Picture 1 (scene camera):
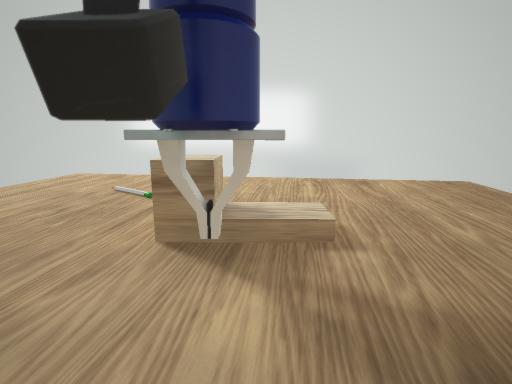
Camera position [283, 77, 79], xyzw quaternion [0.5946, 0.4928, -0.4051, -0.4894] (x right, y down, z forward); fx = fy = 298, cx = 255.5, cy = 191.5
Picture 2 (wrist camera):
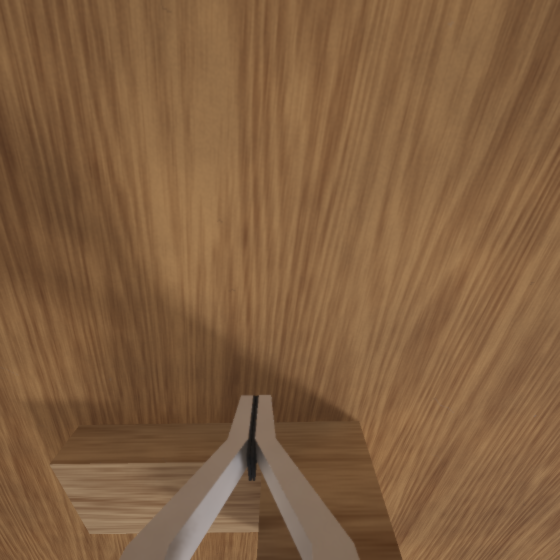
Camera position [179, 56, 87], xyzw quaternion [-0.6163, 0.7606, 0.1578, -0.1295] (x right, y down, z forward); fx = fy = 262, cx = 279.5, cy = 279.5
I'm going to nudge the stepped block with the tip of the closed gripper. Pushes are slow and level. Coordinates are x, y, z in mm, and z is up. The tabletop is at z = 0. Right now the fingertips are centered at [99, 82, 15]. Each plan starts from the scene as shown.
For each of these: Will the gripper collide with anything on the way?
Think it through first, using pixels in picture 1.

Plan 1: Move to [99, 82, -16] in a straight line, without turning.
Path of the gripper's tip: [210, 235] to [212, 280]
Height above the table: 15 mm to -16 mm
After 16 mm, a finger hits the table at [208, 262].
Answer: Yes

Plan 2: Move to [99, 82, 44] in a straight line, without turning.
Path of the gripper's tip: [210, 235] to [209, 192]
Height above the table: 15 mm to 44 mm
Nothing is in the way.
Answer: No

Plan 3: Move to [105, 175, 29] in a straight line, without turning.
Path of the gripper's tip: [210, 235] to [350, 210]
Height above the table: 15 mm to 29 mm
Nothing is in the way.
Answer: No

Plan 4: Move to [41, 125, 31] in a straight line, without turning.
Path of the gripper's tip: [210, 235] to [258, 191]
Height above the table: 15 mm to 31 mm
After 24 mm, a finger hits the stepped block at [208, 160].
Answer: Yes
